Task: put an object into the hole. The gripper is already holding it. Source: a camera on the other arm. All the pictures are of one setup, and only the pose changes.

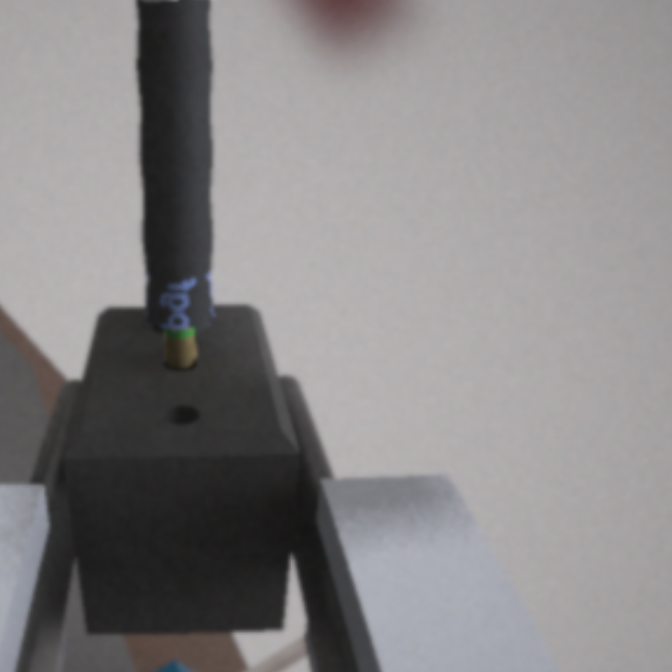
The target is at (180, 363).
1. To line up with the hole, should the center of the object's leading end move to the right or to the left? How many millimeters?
0.0 mm
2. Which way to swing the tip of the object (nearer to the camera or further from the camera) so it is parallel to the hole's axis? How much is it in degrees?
0.0 deg
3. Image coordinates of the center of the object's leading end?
(180, 362)
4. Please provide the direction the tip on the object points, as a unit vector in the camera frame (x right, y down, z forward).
[0.02, 0.87, 0.49]
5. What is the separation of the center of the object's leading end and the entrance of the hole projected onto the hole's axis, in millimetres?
0.2 mm

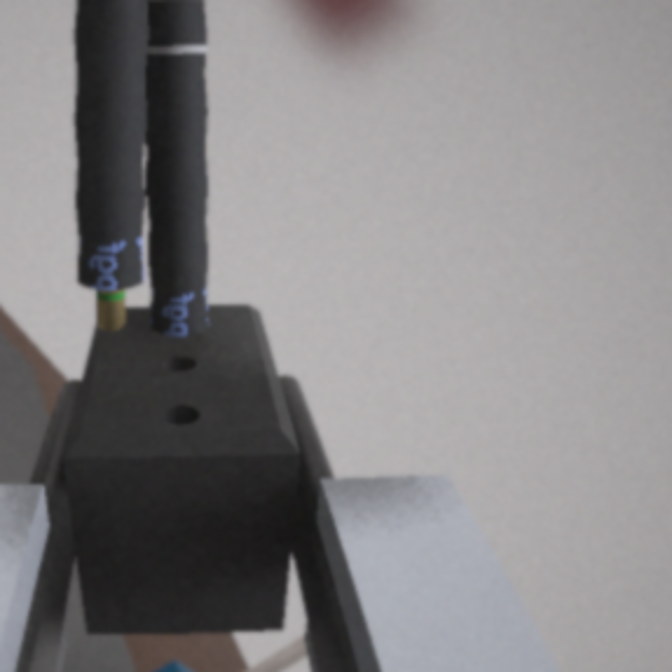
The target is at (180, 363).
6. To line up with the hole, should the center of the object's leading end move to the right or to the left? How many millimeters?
Right, 10.3 mm
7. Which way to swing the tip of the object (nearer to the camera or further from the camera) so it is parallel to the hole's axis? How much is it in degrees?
Nearer, 0.8 deg
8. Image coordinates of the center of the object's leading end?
(110, 326)
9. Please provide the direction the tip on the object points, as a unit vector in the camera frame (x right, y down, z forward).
[-0.03, 0.86, 0.50]
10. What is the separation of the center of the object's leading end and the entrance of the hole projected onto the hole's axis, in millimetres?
4.8 mm

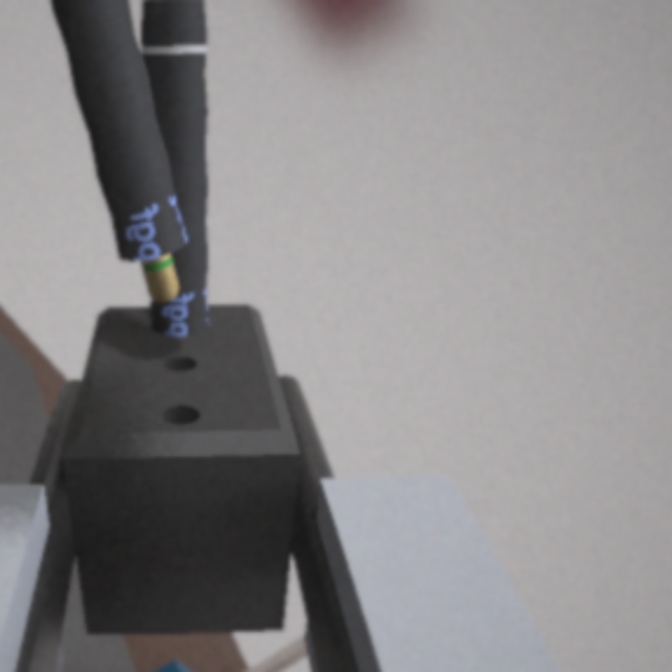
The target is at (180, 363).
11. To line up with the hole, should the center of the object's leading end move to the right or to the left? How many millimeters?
Right, 2.0 mm
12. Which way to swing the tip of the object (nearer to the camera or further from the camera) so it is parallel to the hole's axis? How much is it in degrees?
Nearer, 0.8 deg
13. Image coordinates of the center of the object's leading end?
(165, 297)
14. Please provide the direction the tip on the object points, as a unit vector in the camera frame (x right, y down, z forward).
[0.22, 0.84, 0.50]
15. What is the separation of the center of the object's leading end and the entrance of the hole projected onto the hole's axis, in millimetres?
10.5 mm

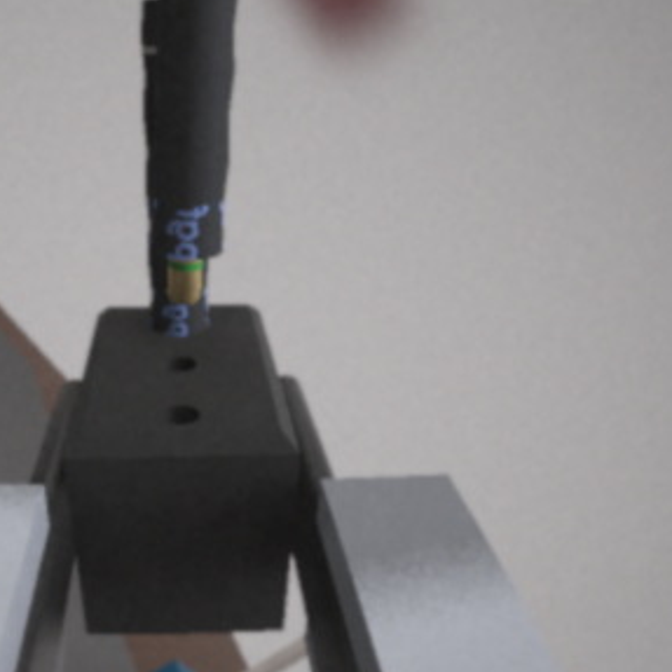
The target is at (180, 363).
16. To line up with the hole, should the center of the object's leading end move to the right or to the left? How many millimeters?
Left, 0.7 mm
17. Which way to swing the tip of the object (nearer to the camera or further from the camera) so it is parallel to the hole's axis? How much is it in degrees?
Nearer, 2.5 deg
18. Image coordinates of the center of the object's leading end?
(183, 299)
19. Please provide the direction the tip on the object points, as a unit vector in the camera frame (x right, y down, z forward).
[-0.04, 0.85, 0.53]
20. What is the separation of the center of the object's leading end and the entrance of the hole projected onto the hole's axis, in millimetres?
11.8 mm
